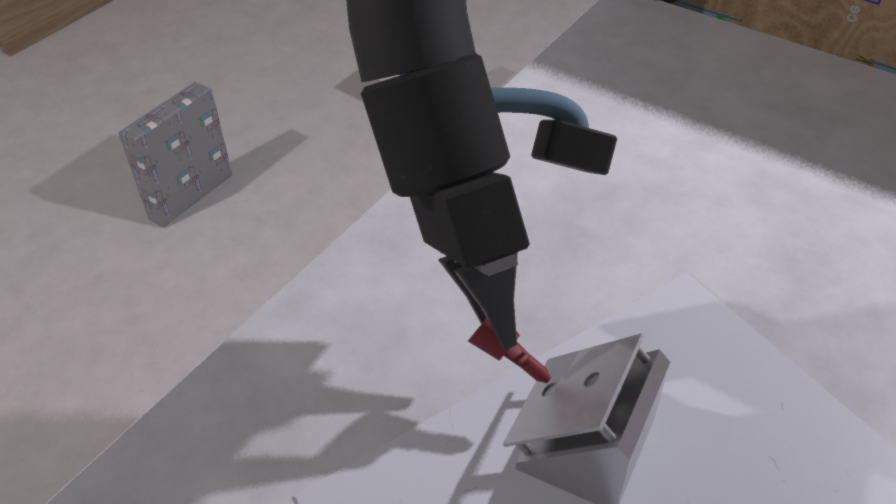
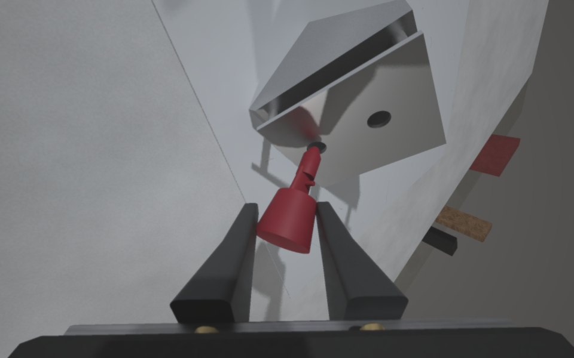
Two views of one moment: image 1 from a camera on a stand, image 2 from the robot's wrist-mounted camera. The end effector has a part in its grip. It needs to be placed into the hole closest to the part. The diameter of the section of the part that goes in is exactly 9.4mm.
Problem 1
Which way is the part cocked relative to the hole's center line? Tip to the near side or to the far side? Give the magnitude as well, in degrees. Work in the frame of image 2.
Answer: near side, 3°
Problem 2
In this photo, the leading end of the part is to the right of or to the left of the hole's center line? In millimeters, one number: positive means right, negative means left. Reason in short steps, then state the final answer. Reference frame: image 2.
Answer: Tip at (315, 148), hole at (316, 148)
Gap along the axis ≈ 3.3 mm
Pushed straight in, it lands at (314, 144)
Its miss has a component of 1.6 px left
Scale that way ≈ 1.91 px/mm
Offset = 1.6 / 1.91 = 0.8 mm
Answer: -0.8
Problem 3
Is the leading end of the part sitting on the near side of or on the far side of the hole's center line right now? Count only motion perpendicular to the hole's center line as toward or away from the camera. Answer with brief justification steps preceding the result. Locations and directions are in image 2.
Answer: Image 2: tip at (315, 148), hole at (316, 148)
Image 1: tip at (549, 380), hole at (549, 389)
Let g be the gap along the axis, d the offset away from image 2's camera, and s the offset to the right in image 2
s ≈ -0.8 mm
In image 2 it looks 0.0 mm out along the axis: 0.76 g + 0.65 d = 0.0
In image 1 it looks 3.4 mm across the axis (right is positive): -0.97 d + 0.23 s = 3.4
Solving: g = 3.2 mm, d = -3.7 mm
Answer: near side
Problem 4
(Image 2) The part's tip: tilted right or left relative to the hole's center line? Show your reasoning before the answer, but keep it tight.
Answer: Tip at (315, 148)
50 mm back along its center line: (281, 241)
If it were straight, that would be at (326, 245)
The difference has a component of 45.2 px left
At about 2.44 px/mm, that's 45.2 / 2.44 = 18.5 mm
Its tail end leans asin(18.5 / 50) = 22° that way, so its tip points right
Answer: right
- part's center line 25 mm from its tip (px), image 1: (515, 352)
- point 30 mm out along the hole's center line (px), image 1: (516, 353)
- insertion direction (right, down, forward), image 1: [0.65, 0.71, 0.26]
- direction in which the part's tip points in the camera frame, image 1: [0.77, 0.63, -0.09]
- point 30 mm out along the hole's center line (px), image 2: (322, 197)
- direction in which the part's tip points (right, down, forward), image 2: [0.34, -0.84, 0.42]
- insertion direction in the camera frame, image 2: [-0.01, -0.83, 0.56]
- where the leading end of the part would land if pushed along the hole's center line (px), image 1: (552, 384)
